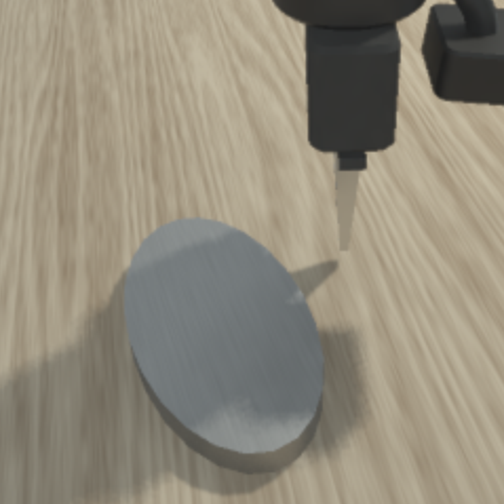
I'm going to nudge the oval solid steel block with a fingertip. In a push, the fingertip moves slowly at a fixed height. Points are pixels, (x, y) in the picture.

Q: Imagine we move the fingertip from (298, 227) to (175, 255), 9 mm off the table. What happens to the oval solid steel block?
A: It slides, and turns counterclockwise by about 25° (seen from above).
